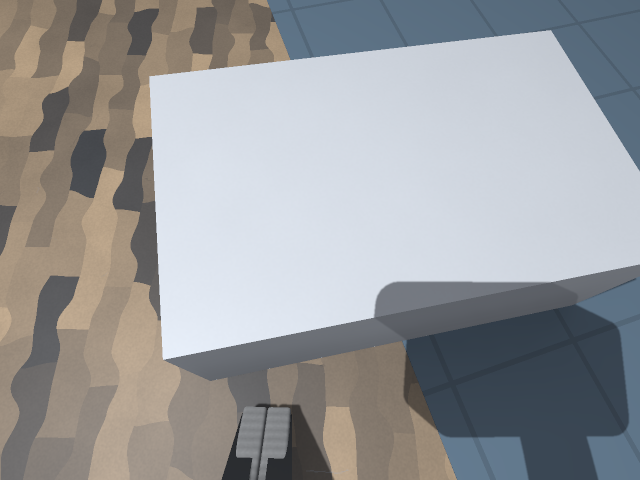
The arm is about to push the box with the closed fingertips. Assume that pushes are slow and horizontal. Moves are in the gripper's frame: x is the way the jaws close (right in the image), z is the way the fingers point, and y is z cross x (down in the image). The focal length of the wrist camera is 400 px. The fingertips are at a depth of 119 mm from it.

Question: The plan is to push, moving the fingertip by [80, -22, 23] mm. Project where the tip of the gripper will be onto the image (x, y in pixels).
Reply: [514, 318]

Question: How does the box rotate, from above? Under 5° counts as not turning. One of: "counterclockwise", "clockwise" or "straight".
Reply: straight

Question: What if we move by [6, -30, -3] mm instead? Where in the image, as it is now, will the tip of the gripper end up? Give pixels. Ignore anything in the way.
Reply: [288, 337]
